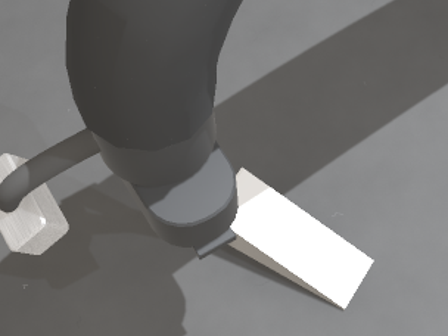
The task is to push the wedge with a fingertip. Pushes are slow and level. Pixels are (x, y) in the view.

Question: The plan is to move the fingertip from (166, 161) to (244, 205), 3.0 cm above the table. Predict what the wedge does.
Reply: It slides along with almost no turn.
